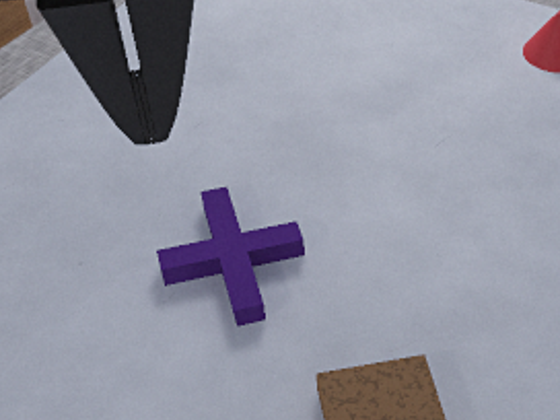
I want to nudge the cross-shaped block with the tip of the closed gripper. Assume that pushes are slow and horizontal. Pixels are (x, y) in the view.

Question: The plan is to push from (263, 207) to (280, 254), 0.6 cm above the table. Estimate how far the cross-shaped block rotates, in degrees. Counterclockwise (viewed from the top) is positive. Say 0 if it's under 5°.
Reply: -24
